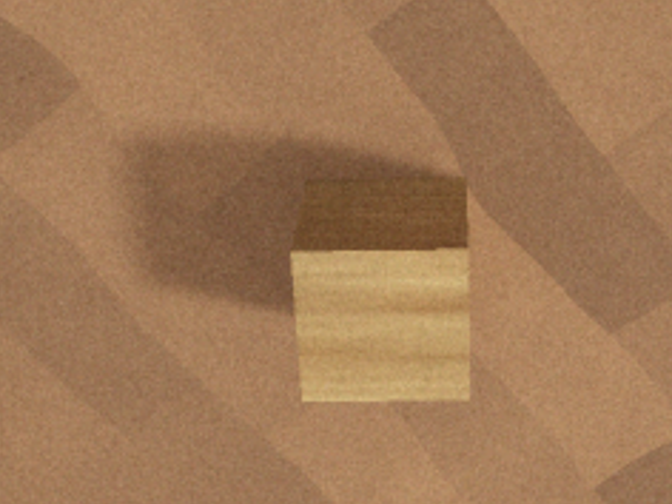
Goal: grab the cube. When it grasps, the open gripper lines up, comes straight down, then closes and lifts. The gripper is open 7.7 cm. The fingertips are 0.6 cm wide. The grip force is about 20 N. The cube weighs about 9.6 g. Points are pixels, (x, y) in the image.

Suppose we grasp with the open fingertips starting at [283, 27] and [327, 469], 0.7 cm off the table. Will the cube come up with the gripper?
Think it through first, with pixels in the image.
Way in: clear.
The fingers overlap it by 1.8 cm from their tips.
Width at the pads: 2.4 cm
Once gripped, the pads press on it head-on.
Weight: about 9.6 g
Center of mass: [386, 287], 1.2 cm horizontally from the middle of where it's gripped
The pads can hold that.
Answer: Yes
